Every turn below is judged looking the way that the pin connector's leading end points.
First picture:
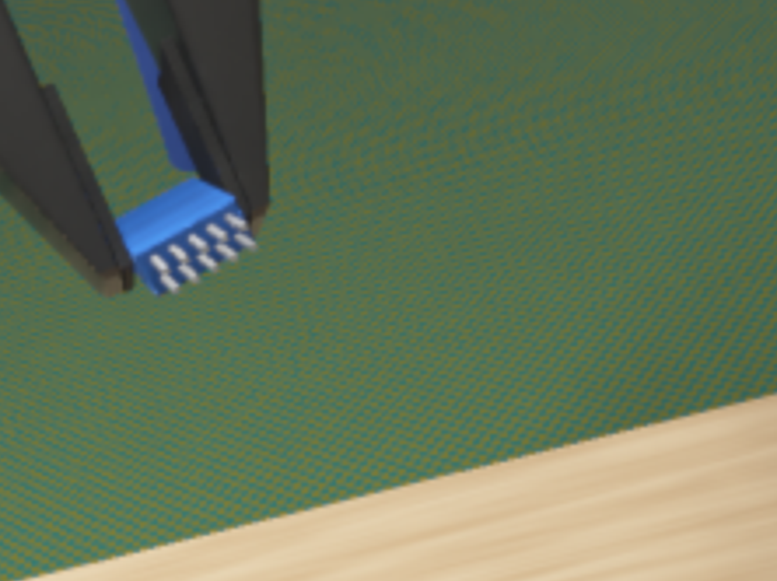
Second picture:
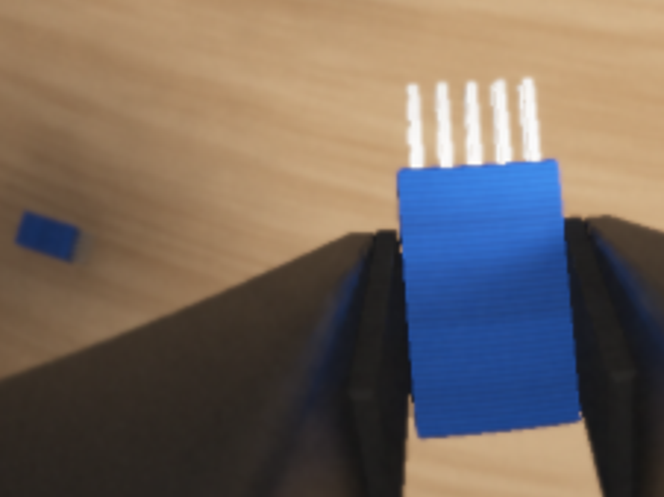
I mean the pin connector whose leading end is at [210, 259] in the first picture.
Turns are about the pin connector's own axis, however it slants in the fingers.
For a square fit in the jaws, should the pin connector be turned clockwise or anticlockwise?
anticlockwise
